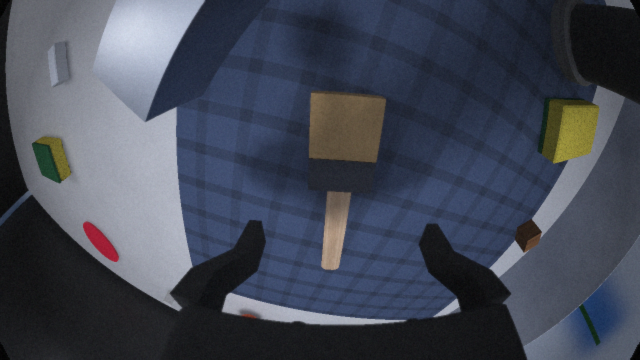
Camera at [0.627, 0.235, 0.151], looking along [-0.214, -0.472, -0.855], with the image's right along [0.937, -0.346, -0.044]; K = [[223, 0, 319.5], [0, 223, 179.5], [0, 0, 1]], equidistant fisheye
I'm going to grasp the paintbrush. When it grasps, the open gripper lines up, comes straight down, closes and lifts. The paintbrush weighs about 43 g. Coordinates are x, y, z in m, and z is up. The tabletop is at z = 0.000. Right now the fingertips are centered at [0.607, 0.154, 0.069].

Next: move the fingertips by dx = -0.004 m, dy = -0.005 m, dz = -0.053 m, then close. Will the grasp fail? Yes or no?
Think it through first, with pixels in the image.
Open fingertips: [280, 187] and [396, 190]
Their height above the table: 0.016 m
Way in: clear.
Between the pads: nothing. They close 0.003 m short of it.
Answer: Yes

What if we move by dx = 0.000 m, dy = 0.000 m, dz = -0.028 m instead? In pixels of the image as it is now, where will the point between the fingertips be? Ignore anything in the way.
[343, 203]

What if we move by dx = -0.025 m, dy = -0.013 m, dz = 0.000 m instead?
[310, 259]
